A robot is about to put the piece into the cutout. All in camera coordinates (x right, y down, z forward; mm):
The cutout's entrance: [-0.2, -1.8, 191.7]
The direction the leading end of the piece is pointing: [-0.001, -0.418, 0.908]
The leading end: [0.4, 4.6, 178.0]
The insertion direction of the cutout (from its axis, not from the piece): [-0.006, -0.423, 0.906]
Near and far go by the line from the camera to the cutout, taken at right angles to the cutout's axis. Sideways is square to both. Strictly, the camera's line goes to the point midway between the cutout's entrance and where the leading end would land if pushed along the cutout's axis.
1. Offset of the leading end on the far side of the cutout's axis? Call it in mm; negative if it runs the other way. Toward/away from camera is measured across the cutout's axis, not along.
0.0
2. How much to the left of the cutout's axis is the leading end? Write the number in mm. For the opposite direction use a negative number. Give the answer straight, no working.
-0.5
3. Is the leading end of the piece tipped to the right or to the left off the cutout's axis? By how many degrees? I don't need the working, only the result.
0.2° right
